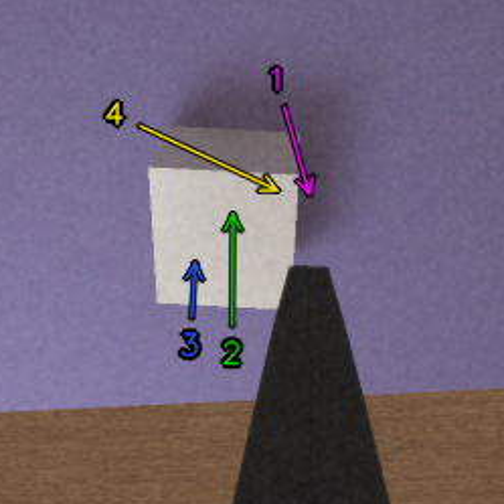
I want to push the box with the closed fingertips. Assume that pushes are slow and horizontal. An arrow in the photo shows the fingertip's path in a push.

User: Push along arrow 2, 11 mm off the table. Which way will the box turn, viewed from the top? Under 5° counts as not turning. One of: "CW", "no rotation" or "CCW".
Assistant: no rotation
